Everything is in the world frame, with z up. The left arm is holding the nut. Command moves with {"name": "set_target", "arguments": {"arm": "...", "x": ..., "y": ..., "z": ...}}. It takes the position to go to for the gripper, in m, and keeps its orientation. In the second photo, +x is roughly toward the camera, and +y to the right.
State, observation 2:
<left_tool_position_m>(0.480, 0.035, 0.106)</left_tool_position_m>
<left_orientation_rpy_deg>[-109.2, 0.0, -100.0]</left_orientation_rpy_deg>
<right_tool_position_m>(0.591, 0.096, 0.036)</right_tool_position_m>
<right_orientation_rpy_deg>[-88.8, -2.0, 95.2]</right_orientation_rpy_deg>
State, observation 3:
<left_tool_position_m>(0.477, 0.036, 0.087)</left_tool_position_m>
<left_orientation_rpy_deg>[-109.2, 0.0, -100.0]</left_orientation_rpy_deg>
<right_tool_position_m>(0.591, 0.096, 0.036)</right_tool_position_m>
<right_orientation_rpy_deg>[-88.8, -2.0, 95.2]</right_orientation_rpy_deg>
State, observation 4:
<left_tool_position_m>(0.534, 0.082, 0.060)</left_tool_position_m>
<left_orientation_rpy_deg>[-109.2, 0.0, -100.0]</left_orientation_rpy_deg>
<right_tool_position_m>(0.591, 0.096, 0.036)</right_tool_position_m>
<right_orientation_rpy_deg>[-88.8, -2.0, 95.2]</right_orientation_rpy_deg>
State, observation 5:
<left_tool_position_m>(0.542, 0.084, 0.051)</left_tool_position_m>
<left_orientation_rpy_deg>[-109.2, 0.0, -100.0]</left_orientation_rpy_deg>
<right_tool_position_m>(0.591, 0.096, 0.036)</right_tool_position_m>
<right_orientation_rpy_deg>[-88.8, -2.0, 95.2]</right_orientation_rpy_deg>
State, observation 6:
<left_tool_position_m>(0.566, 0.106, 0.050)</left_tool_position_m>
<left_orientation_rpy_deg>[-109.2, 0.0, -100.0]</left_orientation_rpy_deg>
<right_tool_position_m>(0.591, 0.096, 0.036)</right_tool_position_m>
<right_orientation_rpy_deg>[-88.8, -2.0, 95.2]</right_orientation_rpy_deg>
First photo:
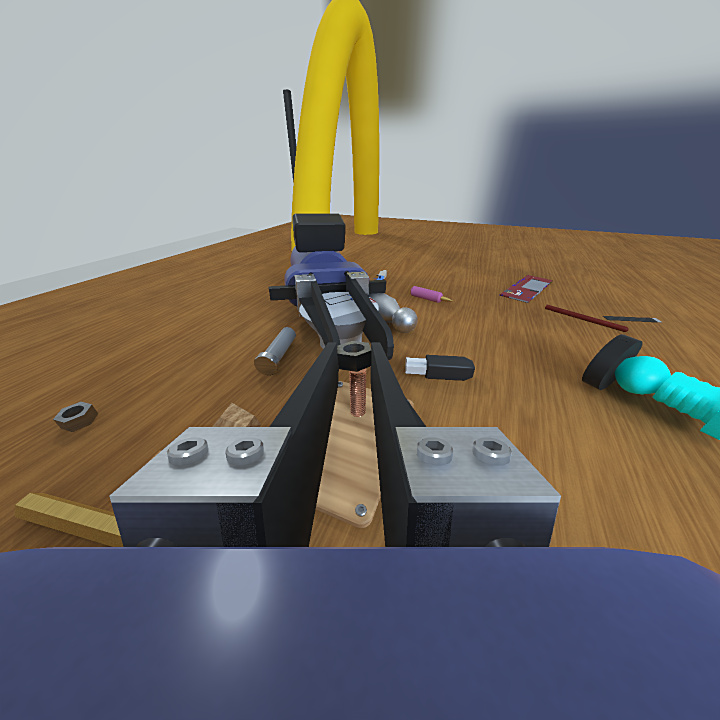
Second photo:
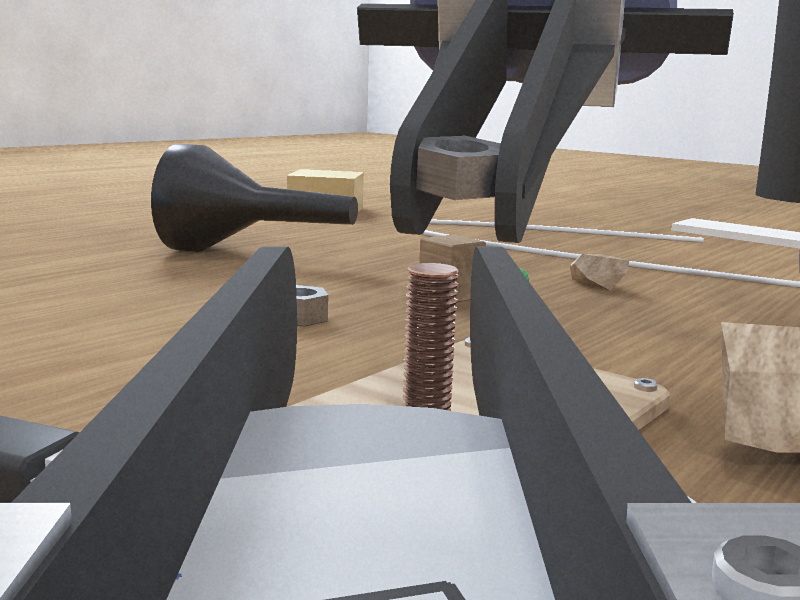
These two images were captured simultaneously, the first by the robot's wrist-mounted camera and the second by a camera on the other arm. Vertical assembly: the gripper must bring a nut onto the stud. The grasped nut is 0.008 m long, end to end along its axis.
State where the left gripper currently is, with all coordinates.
(0.566, 0.106, 0.050)
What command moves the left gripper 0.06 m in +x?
{"name": "set_target", "arguments": {"arm": "left", "x": 0.626, "y": 0.106, "z": 0.050}}
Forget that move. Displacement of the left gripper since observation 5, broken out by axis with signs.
(0.024, 0.022, -0.001)
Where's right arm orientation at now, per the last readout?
[-88.8, -2.0, 95.2]
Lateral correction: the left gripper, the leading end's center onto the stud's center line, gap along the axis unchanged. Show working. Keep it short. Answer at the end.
Now at (0.566, 0.106, 0.050)
Move by (0.014, -0.004, 0.000)
x: 0.566 + 0.014 = 0.580
y: 0.106 - 0.004 = 0.102
z: 0.050 + 0.000 = 0.050
=> {"name": "set_target", "arguments": {"arm": "left", "x": 0.580, "y": 0.102, "z": 0.050}}
